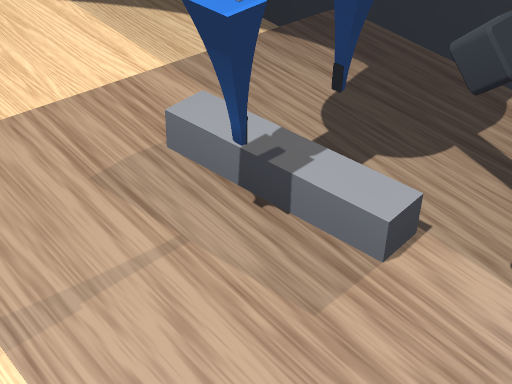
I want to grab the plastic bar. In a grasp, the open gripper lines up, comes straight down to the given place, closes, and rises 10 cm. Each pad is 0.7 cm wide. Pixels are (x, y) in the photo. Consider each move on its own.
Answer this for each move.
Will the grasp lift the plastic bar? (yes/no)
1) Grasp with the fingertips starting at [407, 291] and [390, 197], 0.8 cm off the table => no
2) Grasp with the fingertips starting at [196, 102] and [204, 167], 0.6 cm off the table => no
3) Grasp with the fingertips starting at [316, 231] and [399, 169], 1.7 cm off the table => yes
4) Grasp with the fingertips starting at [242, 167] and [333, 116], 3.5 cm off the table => no
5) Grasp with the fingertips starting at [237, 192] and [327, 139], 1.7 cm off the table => yes
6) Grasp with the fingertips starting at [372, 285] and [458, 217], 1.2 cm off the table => no
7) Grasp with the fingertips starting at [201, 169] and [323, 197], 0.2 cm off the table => no
